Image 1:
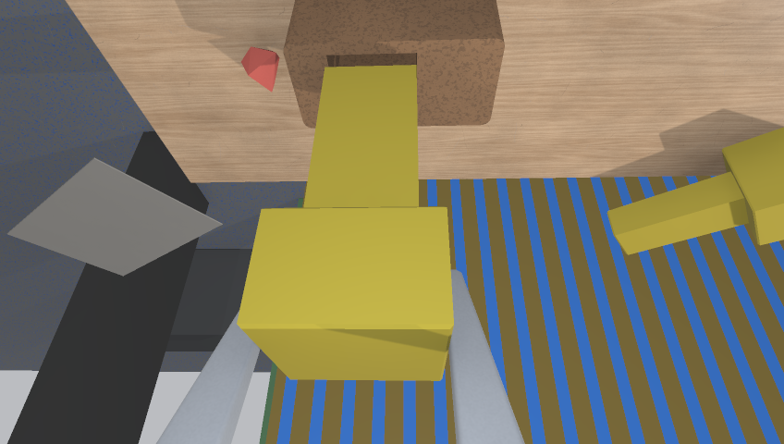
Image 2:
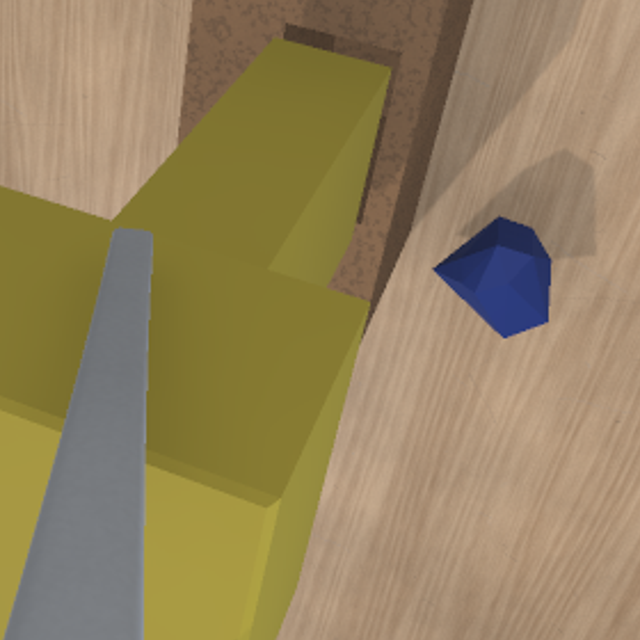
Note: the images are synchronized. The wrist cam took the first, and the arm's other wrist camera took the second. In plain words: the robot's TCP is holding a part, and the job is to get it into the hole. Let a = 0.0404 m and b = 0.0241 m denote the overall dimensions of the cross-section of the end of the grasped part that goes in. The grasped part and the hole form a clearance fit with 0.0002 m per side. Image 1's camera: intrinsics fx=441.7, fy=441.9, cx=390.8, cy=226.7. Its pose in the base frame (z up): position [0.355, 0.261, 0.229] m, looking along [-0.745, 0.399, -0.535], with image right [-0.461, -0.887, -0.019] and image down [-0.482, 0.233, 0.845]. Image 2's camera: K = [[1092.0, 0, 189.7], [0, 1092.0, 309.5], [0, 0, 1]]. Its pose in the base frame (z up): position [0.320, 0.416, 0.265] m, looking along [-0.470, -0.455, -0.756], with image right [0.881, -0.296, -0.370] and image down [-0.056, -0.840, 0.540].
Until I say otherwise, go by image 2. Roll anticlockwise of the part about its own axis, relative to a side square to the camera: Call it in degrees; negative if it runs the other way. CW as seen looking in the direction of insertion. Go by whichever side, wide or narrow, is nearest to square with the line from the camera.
20
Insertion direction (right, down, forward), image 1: [0.02, -0.84, 0.54]
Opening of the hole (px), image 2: (325, 127)
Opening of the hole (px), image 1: (373, 76)
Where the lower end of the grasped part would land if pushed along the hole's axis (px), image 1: (373, 76)
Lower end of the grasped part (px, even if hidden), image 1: (372, 86)
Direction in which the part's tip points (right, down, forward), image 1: [0.02, -0.84, 0.54]
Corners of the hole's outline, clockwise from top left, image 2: (285, 22), (402, 52), (361, 224), (257, 193)
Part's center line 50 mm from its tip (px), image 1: (367, 169)
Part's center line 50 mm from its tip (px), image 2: (234, 262)
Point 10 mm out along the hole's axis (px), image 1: (372, 91)
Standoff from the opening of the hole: 0.7 cm
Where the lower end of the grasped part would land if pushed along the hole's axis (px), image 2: (325, 127)
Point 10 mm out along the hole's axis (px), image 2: (311, 147)
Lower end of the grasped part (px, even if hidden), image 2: (316, 140)
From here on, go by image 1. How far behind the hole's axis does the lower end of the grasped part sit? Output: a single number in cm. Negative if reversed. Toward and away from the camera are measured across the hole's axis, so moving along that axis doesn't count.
0.0
